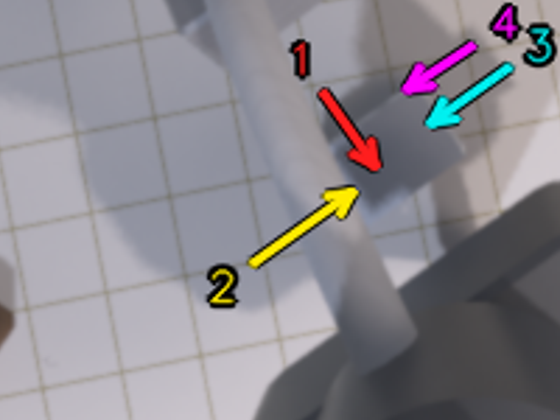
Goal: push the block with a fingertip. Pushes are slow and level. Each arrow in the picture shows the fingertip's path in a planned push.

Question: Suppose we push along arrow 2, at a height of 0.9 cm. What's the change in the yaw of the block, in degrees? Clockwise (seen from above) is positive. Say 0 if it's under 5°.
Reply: 0
